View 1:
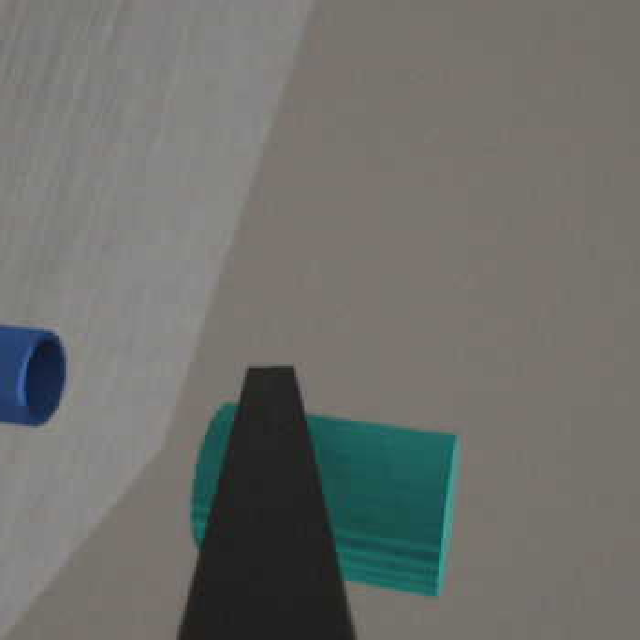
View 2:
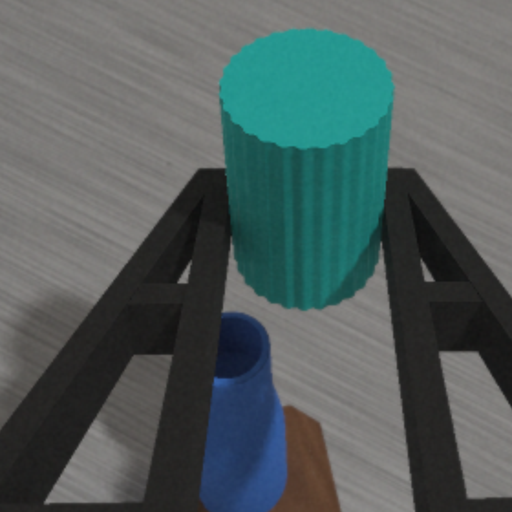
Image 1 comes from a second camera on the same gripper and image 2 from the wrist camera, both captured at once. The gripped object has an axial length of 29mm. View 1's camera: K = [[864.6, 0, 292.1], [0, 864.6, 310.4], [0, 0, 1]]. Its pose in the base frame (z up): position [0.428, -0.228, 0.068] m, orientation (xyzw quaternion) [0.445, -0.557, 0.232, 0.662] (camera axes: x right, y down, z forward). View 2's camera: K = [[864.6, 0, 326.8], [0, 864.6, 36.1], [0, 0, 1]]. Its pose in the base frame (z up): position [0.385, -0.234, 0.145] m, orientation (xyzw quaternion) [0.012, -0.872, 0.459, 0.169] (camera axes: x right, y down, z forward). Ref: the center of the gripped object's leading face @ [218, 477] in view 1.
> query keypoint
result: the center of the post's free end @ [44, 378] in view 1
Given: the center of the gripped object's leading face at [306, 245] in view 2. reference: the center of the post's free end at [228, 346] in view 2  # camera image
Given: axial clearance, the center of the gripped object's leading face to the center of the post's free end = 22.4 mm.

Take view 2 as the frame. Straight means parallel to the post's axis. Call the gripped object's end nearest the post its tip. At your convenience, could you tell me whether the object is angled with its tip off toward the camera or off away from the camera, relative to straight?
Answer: Away
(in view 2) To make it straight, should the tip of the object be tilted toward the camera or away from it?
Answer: The tip should be tilted 3° toward the camera.
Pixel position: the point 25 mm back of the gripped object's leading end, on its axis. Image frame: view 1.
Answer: [416, 509]
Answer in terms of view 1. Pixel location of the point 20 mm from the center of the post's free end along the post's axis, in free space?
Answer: [195, 395]
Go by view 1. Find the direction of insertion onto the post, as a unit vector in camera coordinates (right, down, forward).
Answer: [-0.98, -0.09, 0.20]
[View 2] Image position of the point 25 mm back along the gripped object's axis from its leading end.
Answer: [306, 108]
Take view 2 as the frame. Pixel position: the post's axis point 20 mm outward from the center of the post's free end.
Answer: [218, 258]
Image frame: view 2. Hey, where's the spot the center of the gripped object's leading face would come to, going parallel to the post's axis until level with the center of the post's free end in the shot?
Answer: [307, 345]
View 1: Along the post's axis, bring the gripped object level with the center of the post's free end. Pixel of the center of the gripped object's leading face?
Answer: [55, 456]
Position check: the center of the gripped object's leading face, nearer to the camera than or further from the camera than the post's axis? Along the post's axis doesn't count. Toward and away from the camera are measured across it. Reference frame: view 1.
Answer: further
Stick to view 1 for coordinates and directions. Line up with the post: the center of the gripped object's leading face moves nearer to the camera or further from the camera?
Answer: nearer
